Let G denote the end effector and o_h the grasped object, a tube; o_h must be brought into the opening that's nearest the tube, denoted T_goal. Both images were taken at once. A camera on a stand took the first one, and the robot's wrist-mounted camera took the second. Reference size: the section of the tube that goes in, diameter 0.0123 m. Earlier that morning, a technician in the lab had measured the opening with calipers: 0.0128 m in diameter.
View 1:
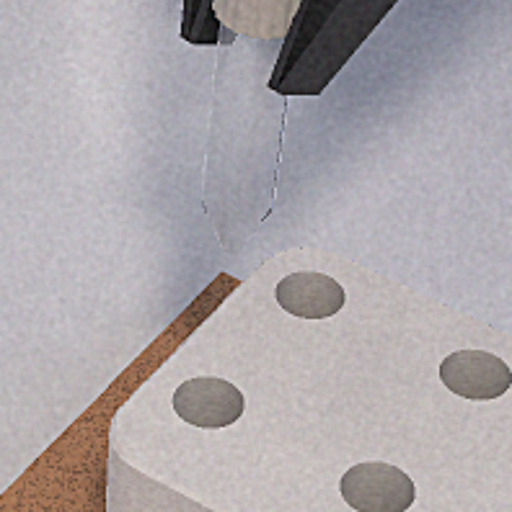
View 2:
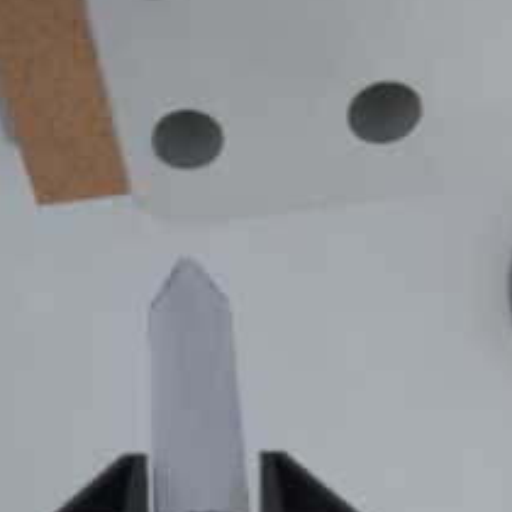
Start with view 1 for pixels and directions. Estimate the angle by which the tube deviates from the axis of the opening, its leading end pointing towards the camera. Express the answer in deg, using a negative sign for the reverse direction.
-1

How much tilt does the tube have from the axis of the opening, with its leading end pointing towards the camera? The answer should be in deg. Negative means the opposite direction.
-1

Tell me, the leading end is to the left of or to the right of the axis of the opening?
right

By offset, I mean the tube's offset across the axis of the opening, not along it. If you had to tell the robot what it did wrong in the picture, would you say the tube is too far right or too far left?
I'd say it's too far right.

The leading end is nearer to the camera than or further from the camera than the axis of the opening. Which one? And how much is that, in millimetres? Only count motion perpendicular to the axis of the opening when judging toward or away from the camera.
2.4 mm further

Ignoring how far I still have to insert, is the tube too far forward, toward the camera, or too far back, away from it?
It's too far back.

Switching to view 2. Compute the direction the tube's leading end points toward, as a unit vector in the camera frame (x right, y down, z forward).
[-0.03, -0.74, 0.67]

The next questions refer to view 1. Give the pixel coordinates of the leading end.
(231, 247)

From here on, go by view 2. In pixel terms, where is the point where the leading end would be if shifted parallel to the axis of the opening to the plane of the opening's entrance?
(186, 126)

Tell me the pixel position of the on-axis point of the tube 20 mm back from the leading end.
(192, 358)

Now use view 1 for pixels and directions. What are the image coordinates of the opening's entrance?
(208, 402)

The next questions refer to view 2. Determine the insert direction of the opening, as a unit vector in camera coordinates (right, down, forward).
[0.01, -0.74, 0.67]

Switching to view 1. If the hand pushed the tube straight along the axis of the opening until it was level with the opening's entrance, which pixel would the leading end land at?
(219, 393)

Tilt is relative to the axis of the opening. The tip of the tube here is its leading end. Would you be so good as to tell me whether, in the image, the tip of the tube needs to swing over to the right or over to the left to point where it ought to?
It needs to swing 2° over to the right.

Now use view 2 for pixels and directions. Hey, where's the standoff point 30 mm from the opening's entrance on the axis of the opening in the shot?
(187, 254)

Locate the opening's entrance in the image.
(187, 140)

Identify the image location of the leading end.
(187, 264)

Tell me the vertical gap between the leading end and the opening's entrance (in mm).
35.7
